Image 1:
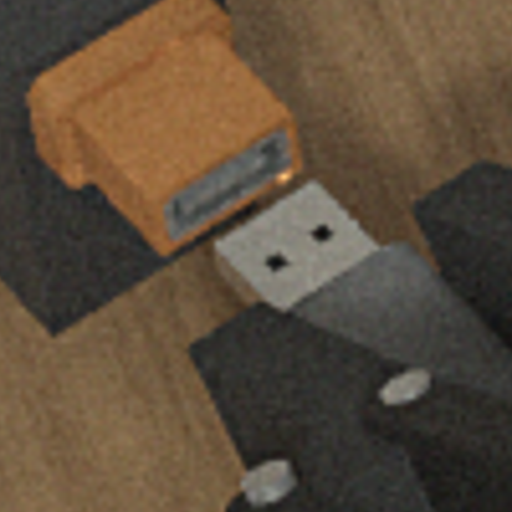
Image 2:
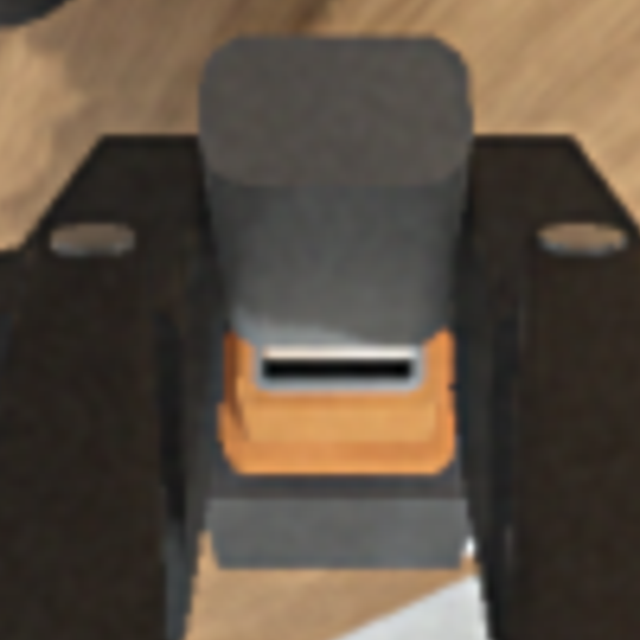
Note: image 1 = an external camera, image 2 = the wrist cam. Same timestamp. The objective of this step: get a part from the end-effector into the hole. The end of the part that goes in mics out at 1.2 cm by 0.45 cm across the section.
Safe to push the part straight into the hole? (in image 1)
Yes. It's lined up and straight, so push it straight in.
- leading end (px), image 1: (265, 224)
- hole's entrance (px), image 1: (227, 184)
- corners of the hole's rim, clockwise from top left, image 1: (172, 203), (278, 136), (282, 167), (177, 233)
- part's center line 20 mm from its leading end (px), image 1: (392, 358)
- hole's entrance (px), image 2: (338, 352)
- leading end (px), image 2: (338, 332)
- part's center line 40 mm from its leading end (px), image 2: (336, 157)
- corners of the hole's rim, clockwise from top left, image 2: (264, 323), (412, 323), (412, 380), (263, 380)
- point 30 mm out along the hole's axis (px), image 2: (337, 236)
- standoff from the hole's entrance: 6.1 mm
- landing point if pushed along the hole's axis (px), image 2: (338, 352)
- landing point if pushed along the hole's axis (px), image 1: (227, 184)
